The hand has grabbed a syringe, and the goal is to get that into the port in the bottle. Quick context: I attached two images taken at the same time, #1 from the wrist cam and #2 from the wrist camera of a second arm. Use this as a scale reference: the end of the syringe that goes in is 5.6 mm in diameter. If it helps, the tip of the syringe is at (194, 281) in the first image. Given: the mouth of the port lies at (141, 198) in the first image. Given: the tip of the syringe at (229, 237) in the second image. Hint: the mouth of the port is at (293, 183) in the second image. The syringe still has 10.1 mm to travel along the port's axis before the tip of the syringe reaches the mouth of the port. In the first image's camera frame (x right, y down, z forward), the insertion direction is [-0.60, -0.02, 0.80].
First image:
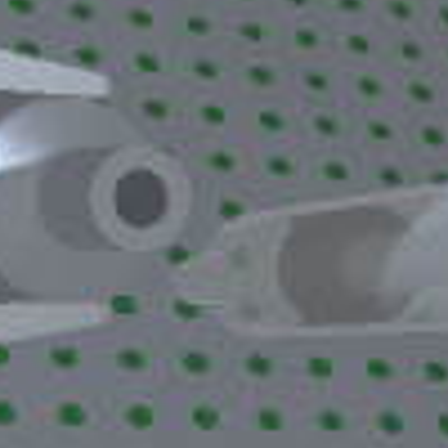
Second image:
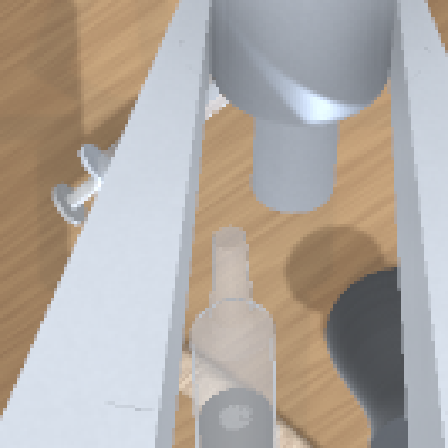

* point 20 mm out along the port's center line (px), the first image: (233, 197)
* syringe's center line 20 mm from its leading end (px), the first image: (282, 272)
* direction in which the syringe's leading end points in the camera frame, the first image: [-0.55, 0.05, 0.83]
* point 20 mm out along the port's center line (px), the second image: (285, 301)
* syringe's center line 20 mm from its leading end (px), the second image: (233, 358)
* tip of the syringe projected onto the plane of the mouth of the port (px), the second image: (231, 176)
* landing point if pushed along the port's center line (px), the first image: (149, 278)
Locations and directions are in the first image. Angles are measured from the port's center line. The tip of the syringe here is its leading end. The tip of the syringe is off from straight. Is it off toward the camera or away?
away
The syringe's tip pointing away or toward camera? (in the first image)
away
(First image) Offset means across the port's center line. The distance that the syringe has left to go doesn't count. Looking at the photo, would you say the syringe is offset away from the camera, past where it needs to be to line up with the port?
Yes
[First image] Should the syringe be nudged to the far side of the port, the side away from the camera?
No
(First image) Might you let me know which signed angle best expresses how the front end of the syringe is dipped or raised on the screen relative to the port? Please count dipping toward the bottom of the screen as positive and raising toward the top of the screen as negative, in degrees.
+4°
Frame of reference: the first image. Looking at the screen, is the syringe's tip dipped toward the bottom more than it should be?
Yes
